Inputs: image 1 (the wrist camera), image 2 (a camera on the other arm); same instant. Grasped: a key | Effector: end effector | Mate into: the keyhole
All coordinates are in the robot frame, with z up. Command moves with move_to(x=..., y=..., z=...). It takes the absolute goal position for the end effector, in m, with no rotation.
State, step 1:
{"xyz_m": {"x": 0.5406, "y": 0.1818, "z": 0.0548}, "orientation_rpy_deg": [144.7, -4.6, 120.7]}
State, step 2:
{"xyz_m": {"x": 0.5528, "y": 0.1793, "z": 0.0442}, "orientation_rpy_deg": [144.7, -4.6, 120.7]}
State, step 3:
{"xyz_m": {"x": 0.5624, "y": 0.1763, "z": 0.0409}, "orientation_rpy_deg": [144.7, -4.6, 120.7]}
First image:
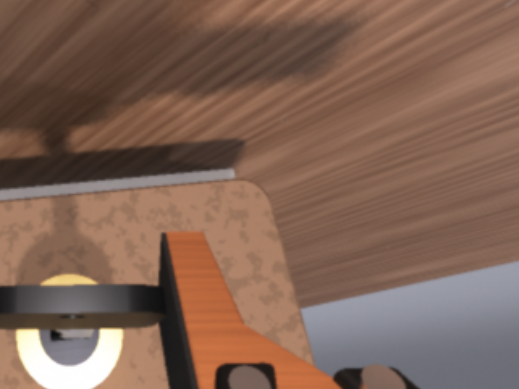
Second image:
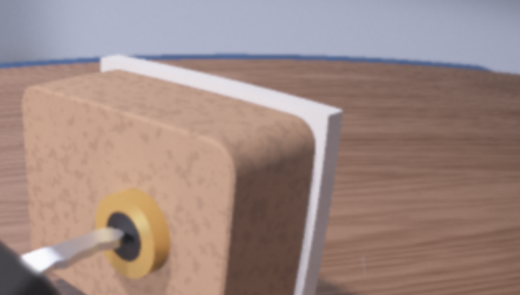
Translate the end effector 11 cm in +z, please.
move_to(x=0.5624, y=0.1763, z=0.1509)
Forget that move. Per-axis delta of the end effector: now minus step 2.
{"x": 0.0096, "y": -0.0030, "z": -0.0033}
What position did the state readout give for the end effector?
{"x": 0.5624, "y": 0.1763, "z": 0.0409}
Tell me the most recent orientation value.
[144.7, -4.6, 120.7]
